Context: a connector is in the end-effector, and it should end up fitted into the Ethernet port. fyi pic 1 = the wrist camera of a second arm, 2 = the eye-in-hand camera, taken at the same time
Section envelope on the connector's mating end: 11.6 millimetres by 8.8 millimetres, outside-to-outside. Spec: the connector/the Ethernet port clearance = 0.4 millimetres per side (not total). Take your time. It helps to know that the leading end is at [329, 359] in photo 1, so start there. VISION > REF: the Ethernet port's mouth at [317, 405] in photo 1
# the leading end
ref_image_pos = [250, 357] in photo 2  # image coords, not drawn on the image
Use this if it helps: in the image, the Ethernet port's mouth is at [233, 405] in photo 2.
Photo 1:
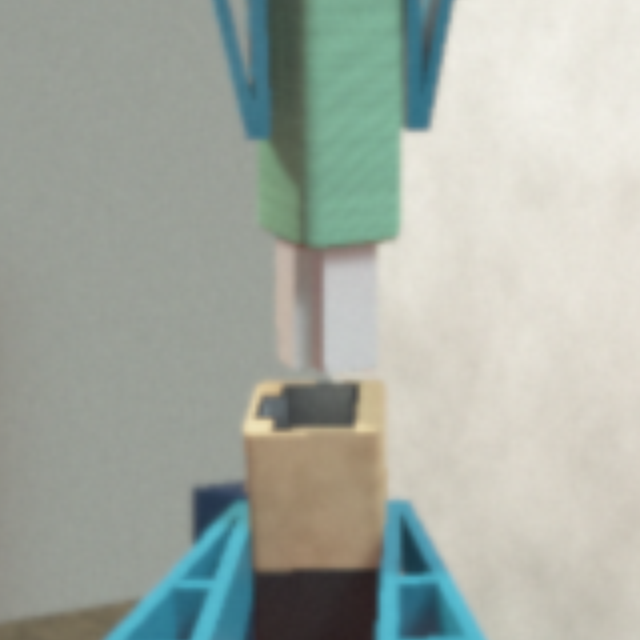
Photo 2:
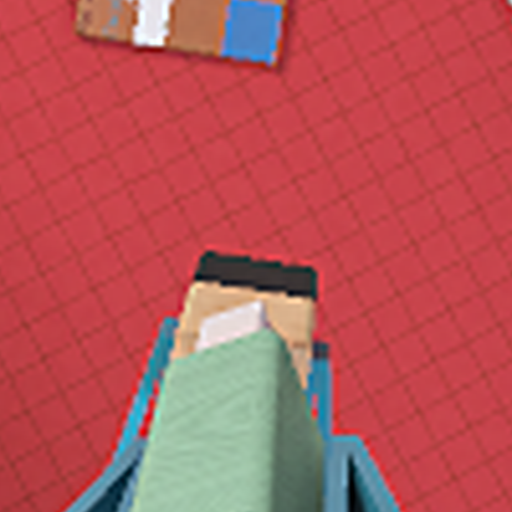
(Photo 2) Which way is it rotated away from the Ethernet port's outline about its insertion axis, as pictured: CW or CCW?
CCW
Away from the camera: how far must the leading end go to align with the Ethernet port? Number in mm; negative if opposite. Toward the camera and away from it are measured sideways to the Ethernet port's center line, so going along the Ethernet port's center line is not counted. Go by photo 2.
7.1
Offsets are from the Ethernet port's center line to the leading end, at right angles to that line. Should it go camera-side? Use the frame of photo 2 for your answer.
No.
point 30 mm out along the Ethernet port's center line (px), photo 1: [307, 142]
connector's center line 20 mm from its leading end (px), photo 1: [328, 191]
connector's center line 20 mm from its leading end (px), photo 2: [243, 430]
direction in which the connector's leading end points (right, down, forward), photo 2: [-0.06, -0.20, 0.98]
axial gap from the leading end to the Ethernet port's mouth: 3.0 mm
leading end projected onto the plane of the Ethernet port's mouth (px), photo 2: [252, 347]
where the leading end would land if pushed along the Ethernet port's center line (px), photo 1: [330, 383]
